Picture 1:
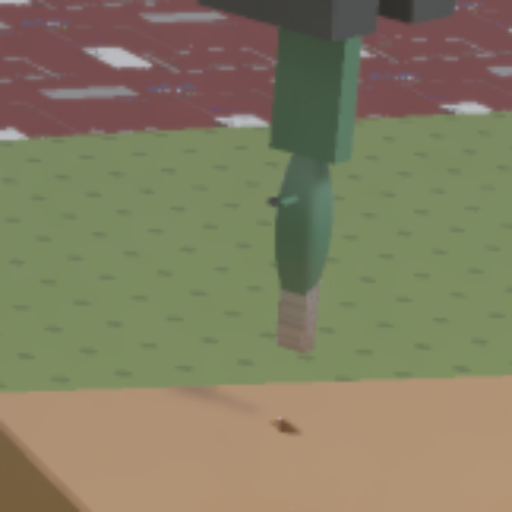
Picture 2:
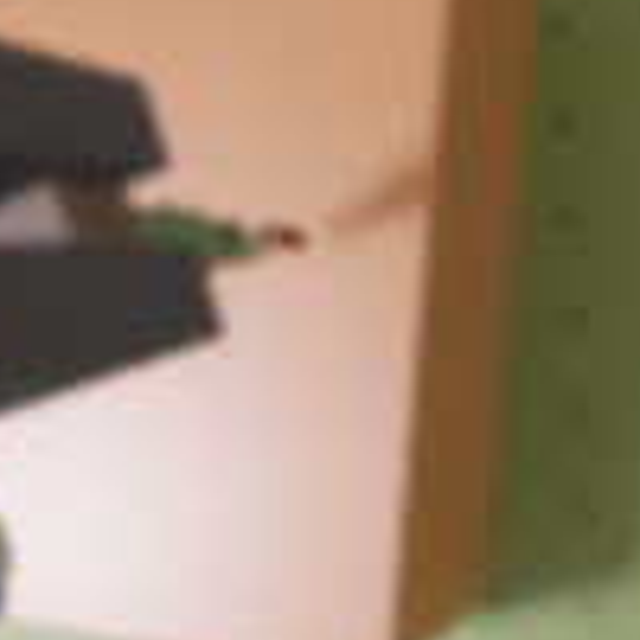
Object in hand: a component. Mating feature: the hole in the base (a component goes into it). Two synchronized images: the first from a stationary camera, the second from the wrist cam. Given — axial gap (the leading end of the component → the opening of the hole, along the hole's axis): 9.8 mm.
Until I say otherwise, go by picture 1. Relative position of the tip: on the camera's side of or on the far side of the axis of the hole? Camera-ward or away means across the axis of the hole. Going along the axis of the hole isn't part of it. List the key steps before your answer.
Picture 1: tip at [292, 347], hole at [284, 425]
Picture 2: tip at [262, 249], hole at [280, 237]
Let g be the gap along the axis, d the offset away from picture 1's camera, and s the offset to the right in picture 1
s ≈ -0.1 mm
In picture 1 it looks 9.9 mm out along the axis: 0.95 g + 0.32 d = 9.9
In picture 2 it looks 2.0 mm out along the axis: 0.36 g - 0.76 d + 0.54 s = 2.0
Solving: g = 9.8 mm, d = 1.9 mm
Answer: Far side

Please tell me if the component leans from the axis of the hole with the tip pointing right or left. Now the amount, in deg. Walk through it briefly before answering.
Tip at [292, 347]
30 mm back along its center line: [313, 116]
If it were straight, that would be at [321, 116]
The difference has a component of 8.0 px left
At about 8.07 px/mm, that's 8.0 / 8.07 = 1.0 mm
Its tail end leans asin(1.0 / 30) = 2° that way, so its tip points right
Answer: 2° right

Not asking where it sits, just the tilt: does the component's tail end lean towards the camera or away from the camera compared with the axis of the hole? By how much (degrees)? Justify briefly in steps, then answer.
If it were straight, the component would be seen about 73° from end-on
It's seen about 72° from end-on
Its tail end leans 73 - 72 = 1° towards the camera, so its tip points away from the camera
Answer: 1° towards
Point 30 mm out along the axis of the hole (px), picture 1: [312, 197]
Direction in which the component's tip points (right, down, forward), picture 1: [-0.04, 0.91, 0.42]
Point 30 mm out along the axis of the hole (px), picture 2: [169, 246]
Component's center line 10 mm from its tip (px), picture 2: [226, 248]
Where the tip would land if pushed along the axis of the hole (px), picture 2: [295, 246]
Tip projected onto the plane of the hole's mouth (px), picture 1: [283, 420]

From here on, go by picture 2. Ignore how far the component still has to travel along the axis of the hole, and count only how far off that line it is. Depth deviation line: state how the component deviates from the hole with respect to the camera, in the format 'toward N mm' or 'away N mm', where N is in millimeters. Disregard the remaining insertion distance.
toward 1.6 mm

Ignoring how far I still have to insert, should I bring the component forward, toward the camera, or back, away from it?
I should bring it back.
